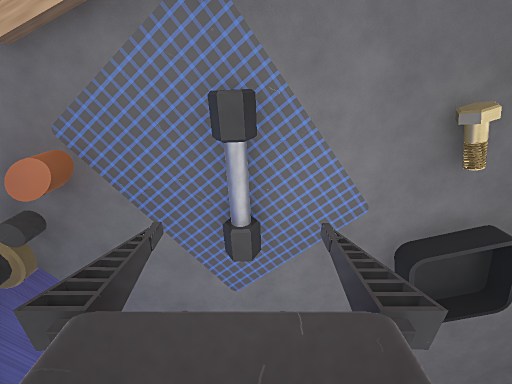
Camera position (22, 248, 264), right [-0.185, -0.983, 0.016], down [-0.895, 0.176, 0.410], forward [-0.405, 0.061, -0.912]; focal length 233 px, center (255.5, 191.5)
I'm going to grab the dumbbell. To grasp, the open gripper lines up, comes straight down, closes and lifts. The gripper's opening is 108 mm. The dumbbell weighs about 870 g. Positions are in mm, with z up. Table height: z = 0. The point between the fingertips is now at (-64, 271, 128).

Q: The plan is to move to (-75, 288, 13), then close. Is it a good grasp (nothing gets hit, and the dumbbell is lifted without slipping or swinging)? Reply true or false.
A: true
